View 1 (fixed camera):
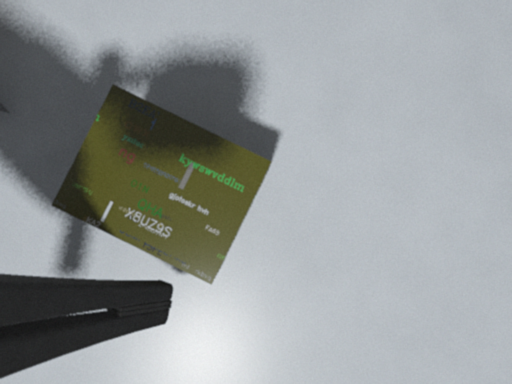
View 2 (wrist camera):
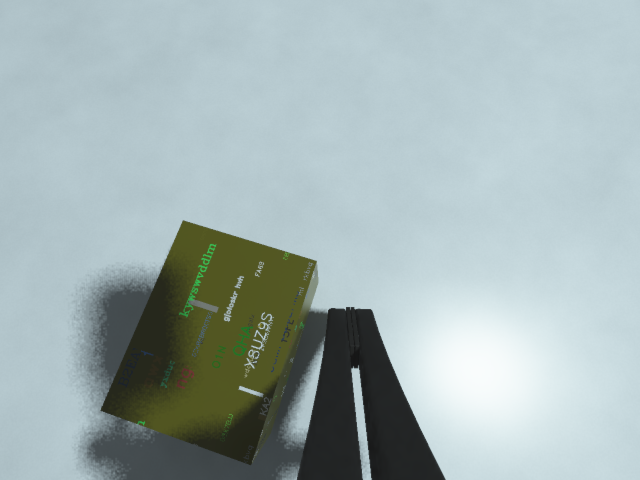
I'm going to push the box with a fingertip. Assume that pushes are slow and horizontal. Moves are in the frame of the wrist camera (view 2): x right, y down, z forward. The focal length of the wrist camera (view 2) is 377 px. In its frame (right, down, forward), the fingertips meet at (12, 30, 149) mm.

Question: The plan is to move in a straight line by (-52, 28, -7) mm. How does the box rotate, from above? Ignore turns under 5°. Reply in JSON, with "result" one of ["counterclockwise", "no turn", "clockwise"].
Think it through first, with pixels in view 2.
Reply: The push goes from (349, 316) to (213, 395).
In view 2, it goes mostly left.
The center of mass is at (229, 334). Projected to the push's height, it's at (223, 333).
The push's line passes below the center of mass.
Pushing left, below the center of mass, turns it clockwise.
Answer: {"result": "clockwise"}
